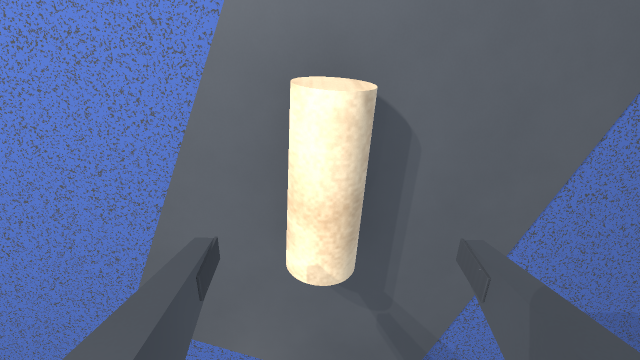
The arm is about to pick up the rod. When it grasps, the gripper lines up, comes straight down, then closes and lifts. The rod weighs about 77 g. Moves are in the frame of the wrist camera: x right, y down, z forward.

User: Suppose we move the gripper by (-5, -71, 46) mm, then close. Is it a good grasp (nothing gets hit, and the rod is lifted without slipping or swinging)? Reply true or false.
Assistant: true

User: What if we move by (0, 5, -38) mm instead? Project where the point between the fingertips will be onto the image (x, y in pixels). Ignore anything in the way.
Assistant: (347, 296)

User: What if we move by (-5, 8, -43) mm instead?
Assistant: (330, 319)

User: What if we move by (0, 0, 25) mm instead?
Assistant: (336, 236)

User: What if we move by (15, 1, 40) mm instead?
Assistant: (365, 233)

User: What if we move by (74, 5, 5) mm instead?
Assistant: (535, 257)

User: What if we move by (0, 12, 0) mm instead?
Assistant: (339, 281)

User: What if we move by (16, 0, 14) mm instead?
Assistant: (378, 241)
